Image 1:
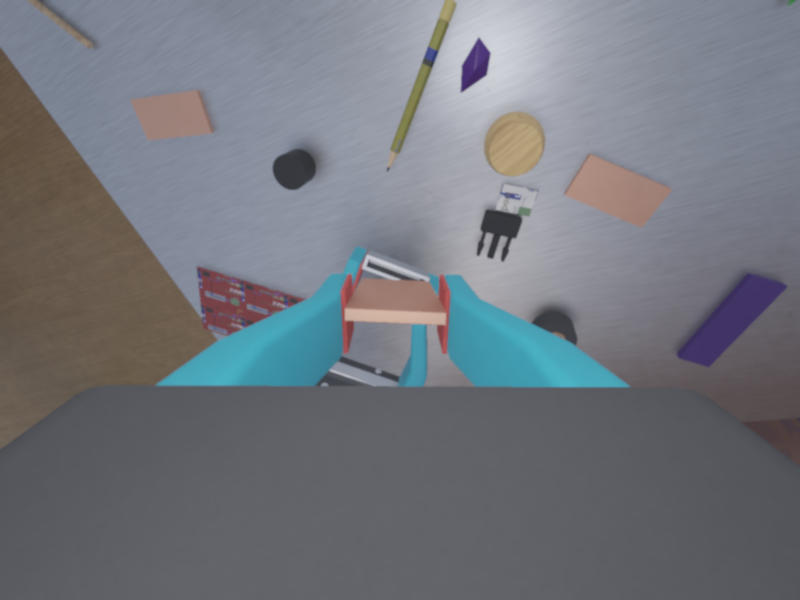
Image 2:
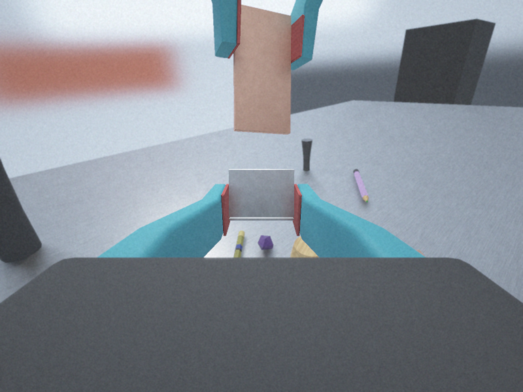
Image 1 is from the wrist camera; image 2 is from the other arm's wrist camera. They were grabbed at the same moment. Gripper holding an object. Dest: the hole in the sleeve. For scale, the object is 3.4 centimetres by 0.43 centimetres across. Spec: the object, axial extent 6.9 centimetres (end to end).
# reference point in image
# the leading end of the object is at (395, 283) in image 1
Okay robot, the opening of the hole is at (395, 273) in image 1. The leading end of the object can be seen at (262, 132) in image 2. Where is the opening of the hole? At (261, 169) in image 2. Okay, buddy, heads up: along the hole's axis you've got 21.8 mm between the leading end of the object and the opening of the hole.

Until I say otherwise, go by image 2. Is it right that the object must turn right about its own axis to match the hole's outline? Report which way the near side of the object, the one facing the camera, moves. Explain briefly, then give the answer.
Across its tip, its midline runs from (234, 130) to (289, 134)
Matched to the hole, that would run from (234, 132) to (291, 132)
So it's rolled about 18° right
So: no
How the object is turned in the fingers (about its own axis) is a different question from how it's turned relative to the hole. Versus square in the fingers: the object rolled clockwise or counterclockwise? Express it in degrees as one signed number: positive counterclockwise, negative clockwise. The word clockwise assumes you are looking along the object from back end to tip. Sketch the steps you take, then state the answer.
Across its tip, its midline runs from (234, 130) to (289, 134)
Square in the fingers, that would run from (234, 130) to (288, 134)
So it's rolled about 2° clockwise
So: -2
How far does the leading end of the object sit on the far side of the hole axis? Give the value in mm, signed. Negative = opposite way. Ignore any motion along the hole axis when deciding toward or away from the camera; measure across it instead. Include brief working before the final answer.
Tip at (262, 132), hole at (261, 169)
Gap along the axis ≈ 21.8 mm
Pushed straight in, it lands at (262, 169)
Its miss has a component of 0.2 px toward the camera
Scale that way ≈ 0.09 px/mm
Offset = 0.2 / 0.09 = 2.2 mm
So: -2.2
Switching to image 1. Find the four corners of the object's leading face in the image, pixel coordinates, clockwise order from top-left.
(362, 278), (429, 281), (428, 289), (362, 286)
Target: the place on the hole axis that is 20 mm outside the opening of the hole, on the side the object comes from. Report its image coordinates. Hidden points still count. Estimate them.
(396, 278)
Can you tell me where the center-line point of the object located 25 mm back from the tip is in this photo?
(395, 292)
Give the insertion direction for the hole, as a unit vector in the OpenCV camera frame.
[-0.01, -0.20, 0.98]
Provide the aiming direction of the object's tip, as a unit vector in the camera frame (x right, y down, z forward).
[-0.01, -0.20, 0.98]
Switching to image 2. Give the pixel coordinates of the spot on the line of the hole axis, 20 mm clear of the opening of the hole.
(261, 136)
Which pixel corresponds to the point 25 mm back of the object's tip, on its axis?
(262, 89)
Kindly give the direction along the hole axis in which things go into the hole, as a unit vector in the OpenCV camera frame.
[0.00, 1.00, 0.05]
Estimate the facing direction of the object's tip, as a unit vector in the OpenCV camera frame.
[0.00, 1.00, 0.06]
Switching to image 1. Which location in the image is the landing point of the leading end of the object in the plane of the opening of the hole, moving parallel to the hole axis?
(395, 277)
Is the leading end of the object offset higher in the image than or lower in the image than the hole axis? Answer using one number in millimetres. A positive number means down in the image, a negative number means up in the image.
2.5
